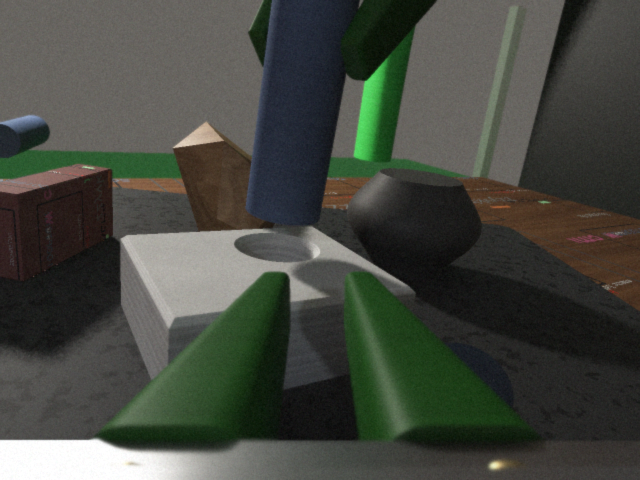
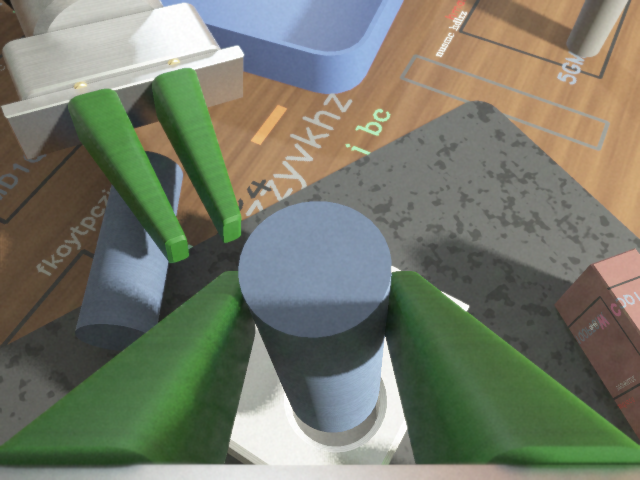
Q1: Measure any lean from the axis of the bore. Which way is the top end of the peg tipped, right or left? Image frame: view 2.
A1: It's tipped left.

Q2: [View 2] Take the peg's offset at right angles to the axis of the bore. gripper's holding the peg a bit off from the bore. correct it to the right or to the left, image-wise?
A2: to the right

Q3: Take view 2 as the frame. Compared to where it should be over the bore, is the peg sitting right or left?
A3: left

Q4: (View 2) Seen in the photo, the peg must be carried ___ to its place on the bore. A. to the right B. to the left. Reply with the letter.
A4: A
